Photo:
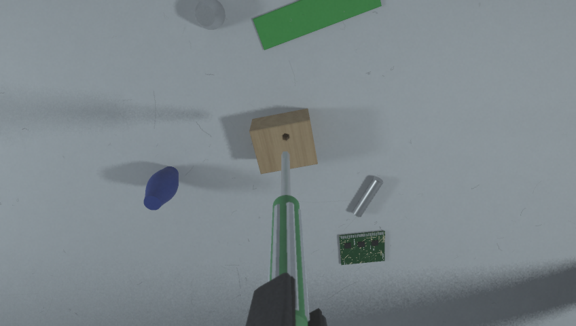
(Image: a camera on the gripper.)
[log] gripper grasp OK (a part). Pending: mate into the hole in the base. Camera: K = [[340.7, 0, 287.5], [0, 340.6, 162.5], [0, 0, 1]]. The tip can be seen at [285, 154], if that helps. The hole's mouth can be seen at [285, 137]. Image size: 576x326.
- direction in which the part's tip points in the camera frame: [-0.01, -0.49, 0.87]
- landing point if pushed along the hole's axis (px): [285, 132]
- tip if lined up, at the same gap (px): [285, 159]
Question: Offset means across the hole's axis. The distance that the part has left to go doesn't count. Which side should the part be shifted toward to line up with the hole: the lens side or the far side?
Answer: the far side
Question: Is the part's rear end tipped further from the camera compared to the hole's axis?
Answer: yes
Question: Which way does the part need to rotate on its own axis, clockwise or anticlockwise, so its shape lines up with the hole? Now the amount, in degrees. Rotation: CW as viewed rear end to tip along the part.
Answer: Can't tell exactly from this view: probably between 33 degrees clockwise and 2 degrees anticlockwise. A closer look or another angle would help.
